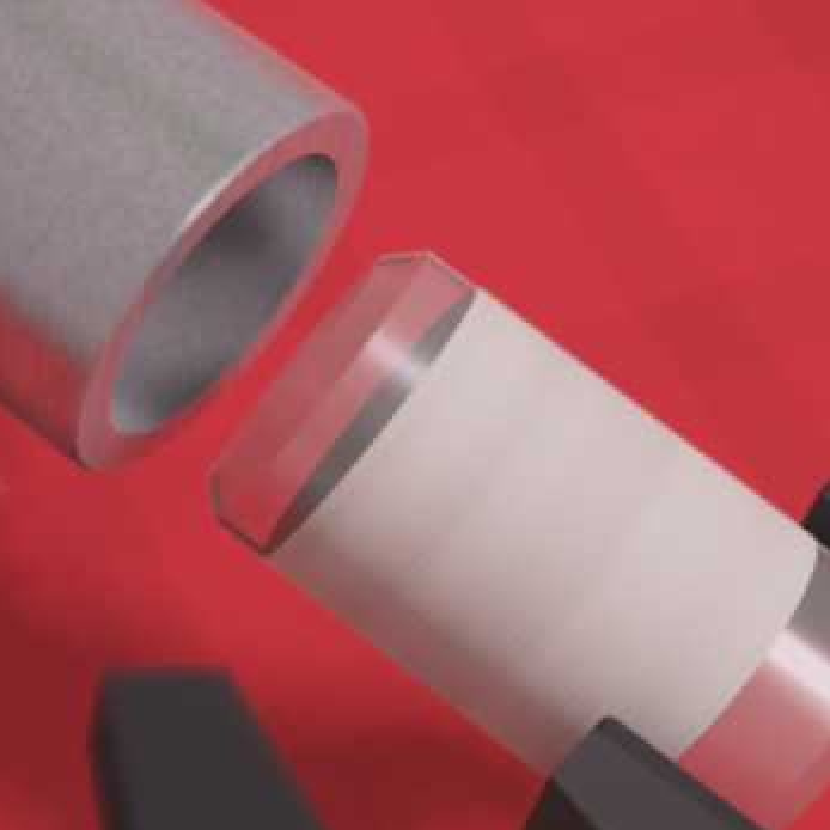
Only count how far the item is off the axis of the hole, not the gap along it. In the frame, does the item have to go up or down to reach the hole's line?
It has to go up in the frame.
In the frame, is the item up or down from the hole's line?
It's down from the line in the frame.
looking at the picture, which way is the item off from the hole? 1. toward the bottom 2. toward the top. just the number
1
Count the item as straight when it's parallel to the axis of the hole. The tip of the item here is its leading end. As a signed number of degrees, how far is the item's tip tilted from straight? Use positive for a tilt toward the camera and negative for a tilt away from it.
+19°
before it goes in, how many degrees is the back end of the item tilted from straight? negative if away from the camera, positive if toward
-19°
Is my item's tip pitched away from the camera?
No.
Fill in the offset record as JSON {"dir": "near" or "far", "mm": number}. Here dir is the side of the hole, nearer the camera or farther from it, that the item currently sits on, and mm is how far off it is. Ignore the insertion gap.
{"dir": "near", "mm": 3.8}
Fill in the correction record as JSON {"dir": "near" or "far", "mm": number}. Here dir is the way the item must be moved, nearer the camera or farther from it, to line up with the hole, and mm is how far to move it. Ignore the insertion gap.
{"dir": "far", "mm": 3.8}
